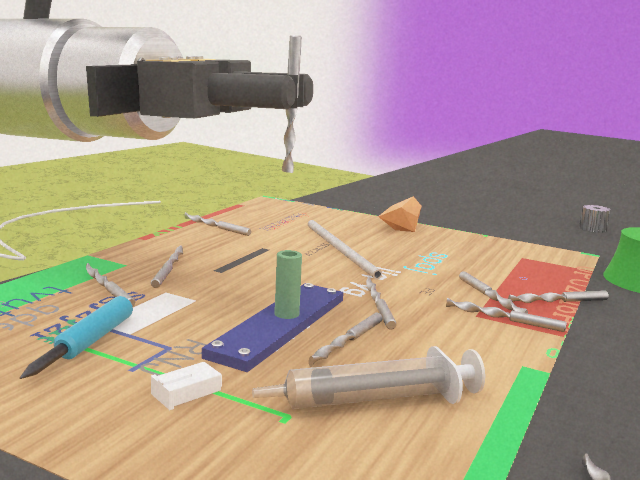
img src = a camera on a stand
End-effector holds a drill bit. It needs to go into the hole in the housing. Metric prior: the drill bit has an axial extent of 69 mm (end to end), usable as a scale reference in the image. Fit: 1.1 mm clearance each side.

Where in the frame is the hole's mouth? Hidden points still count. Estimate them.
[289, 253]
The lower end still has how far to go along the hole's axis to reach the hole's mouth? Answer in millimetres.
43.5 mm
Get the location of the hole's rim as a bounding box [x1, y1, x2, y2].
[281, 251, 297, 256]
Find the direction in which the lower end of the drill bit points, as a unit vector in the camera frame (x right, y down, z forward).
[-0.07, 0.96, 0.28]
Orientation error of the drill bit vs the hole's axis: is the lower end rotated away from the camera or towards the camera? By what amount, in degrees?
0 degrees
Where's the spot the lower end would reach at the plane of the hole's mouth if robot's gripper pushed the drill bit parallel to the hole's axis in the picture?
[284, 250]
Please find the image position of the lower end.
[287, 171]
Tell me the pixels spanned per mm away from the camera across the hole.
0.6
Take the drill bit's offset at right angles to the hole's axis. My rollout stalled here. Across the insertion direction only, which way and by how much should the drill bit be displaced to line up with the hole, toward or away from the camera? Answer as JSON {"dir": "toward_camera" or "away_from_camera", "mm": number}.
{"dir": "toward_camera", "mm": 5.9}
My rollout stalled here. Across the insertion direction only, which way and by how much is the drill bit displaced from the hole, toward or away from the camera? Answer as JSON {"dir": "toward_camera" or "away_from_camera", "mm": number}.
{"dir": "away_from_camera", "mm": 5.9}
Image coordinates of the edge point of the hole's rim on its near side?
[289, 256]
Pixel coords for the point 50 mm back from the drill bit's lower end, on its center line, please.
[293, 74]
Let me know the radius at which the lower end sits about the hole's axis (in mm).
6.6 mm
